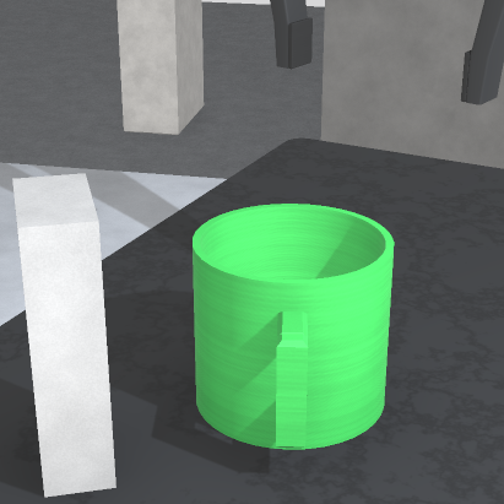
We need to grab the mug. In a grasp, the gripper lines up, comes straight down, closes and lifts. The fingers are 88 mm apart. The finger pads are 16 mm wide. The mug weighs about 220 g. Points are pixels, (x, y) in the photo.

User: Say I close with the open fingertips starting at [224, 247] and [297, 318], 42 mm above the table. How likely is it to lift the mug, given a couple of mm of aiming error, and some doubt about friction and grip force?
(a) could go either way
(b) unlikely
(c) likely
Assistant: c
